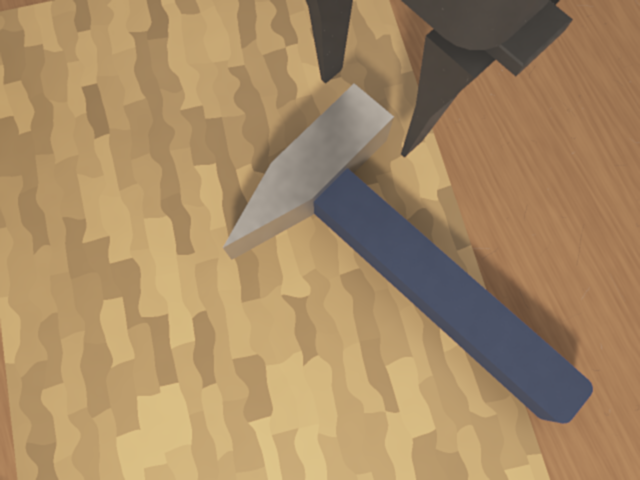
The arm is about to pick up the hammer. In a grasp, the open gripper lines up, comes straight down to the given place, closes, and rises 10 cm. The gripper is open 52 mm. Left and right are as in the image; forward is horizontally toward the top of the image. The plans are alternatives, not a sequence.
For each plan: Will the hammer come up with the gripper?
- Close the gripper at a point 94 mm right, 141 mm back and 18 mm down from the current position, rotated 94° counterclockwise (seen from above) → No.
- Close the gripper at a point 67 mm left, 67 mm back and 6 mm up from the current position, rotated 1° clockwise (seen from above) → No.
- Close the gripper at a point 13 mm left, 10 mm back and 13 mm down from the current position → Yes.
